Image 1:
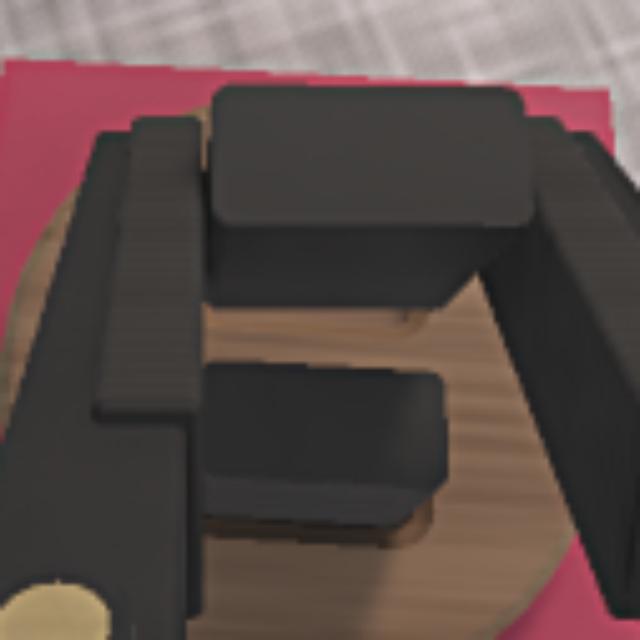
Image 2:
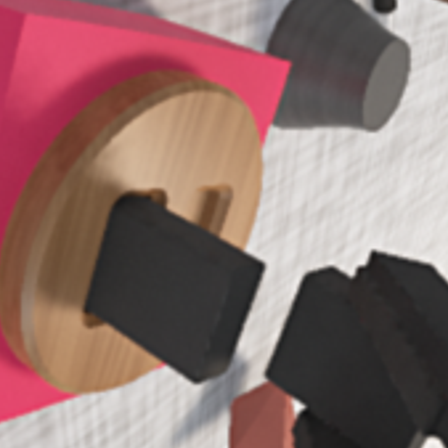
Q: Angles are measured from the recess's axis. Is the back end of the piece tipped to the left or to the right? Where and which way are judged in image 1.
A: right
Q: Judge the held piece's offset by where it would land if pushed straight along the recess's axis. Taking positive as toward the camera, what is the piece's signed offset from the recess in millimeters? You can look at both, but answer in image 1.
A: +7.8 mm
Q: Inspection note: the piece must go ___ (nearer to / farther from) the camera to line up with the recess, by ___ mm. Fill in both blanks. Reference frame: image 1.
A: Farther from, 7.8 mm
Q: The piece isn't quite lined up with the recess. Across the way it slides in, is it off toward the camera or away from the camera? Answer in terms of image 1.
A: toward
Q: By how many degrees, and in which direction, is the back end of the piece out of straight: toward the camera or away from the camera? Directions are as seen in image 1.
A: 3°, toward the camera
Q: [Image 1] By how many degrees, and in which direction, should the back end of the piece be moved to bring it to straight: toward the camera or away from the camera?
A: 3°, away from the camera
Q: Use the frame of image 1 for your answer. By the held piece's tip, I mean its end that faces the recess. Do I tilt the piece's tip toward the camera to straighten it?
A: Yes.
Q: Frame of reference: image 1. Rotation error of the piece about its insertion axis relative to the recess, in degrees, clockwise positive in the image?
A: -3
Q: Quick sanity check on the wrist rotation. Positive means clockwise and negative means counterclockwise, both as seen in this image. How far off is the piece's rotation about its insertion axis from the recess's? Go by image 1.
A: -3°
